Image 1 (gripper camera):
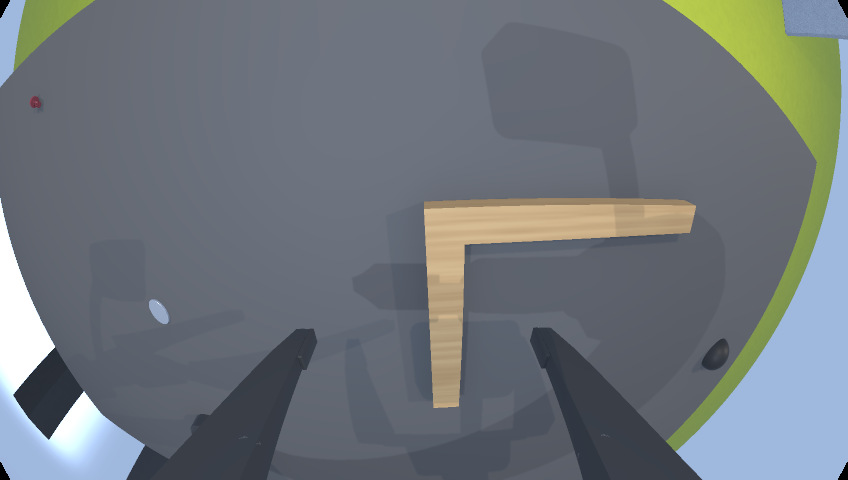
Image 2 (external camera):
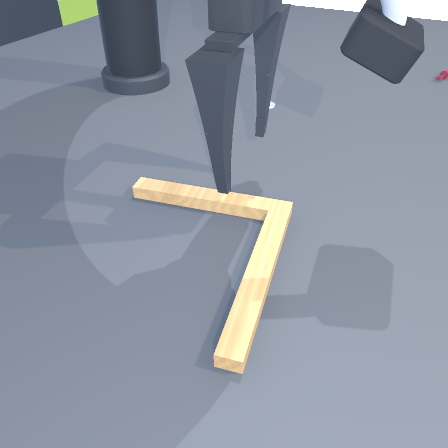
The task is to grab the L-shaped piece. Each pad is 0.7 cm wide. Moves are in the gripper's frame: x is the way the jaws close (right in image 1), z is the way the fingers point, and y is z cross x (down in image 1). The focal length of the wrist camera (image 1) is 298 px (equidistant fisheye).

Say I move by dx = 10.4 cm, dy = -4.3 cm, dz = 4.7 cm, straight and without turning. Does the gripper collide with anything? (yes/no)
yes
